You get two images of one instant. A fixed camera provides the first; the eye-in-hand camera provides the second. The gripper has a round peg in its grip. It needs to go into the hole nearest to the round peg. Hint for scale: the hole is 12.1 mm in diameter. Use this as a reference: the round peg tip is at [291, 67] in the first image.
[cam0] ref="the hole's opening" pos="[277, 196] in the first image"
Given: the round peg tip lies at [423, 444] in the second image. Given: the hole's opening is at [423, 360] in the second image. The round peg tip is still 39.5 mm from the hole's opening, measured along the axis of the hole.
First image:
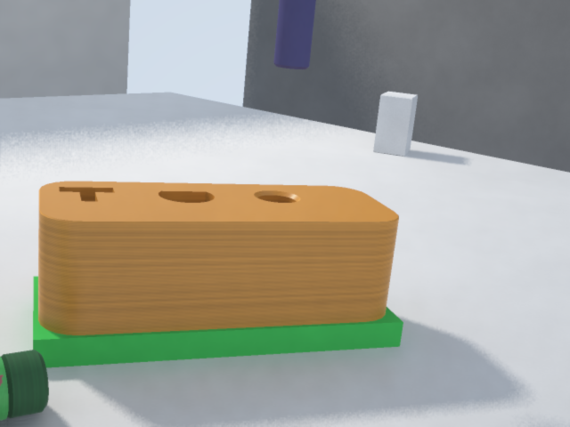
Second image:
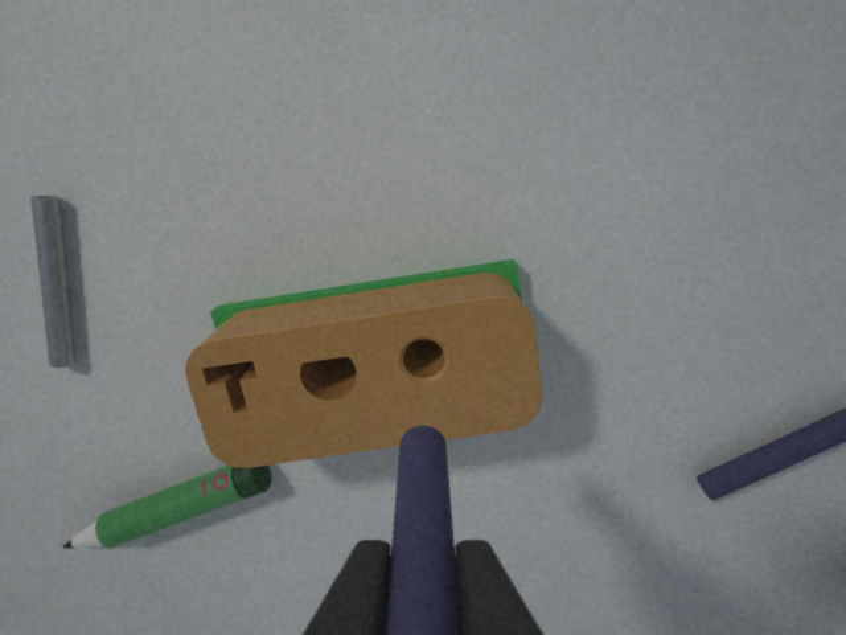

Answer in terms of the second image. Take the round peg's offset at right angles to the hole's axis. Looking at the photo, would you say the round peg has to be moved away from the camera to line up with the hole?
No
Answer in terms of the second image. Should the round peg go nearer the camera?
Yes
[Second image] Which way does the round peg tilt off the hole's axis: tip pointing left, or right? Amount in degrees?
0.0°
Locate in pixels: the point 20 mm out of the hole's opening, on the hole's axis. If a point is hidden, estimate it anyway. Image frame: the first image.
[283, 132]
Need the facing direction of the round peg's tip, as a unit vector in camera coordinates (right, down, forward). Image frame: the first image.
[-0.10, 0.96, 0.27]
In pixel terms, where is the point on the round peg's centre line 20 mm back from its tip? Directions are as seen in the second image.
[423, 500]
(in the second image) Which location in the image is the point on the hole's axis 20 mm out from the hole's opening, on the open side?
[424, 389]
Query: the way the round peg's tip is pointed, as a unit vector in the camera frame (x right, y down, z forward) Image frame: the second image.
[0.00, -0.29, 0.96]
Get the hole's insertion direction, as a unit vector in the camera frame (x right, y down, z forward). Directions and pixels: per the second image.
[0.00, -0.29, 0.96]
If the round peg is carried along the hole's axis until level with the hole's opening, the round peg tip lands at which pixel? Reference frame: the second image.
[423, 373]
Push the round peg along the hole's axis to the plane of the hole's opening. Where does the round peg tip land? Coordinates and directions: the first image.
[278, 200]
